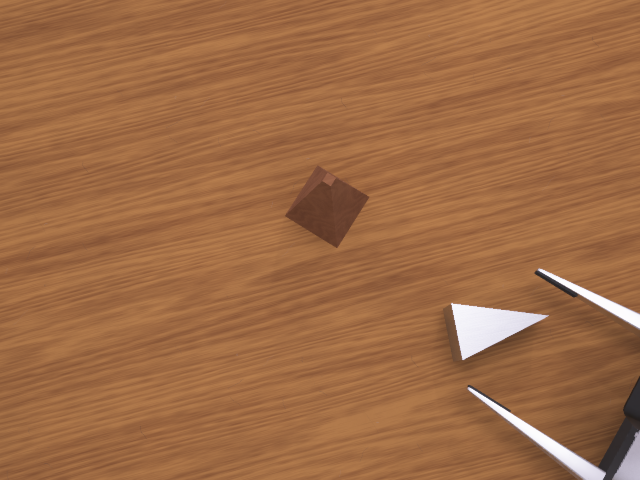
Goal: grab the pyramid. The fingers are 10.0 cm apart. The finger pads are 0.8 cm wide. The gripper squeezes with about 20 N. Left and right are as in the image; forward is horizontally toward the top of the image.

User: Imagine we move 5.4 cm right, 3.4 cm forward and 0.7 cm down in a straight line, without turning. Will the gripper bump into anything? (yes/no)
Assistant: no
